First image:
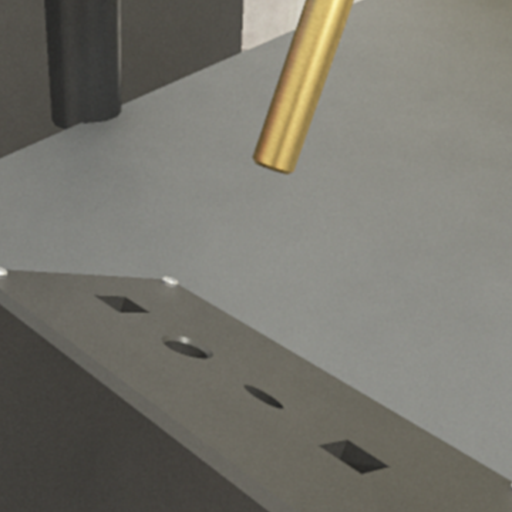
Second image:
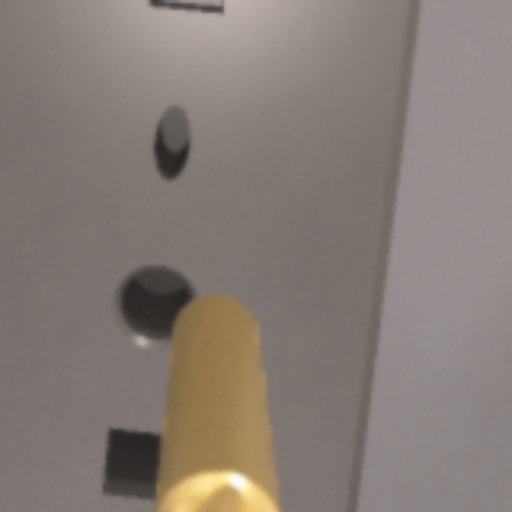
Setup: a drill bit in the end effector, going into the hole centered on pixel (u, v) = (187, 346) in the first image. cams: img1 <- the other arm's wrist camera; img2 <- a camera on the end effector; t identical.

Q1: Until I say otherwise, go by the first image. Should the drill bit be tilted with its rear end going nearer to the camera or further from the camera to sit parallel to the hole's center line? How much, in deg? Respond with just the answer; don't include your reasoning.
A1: 0°
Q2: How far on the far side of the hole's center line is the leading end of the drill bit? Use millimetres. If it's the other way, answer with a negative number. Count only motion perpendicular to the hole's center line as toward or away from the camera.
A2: -12
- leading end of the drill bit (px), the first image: (271, 168)
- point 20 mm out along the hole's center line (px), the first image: (217, 258)
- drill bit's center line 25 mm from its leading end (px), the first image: (318, 33)
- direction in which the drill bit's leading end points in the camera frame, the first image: [-0.32, 0.92, 0.23]
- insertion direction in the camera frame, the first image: [-0.32, 0.92, 0.23]
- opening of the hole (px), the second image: (156, 307)
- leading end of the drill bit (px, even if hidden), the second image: (215, 333)
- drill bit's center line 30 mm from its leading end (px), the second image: (216, 470)
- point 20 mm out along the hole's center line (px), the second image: (147, 358)
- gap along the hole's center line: 42 mm
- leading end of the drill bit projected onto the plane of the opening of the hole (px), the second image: (214, 231)
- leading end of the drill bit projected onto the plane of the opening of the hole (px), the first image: (201, 372)
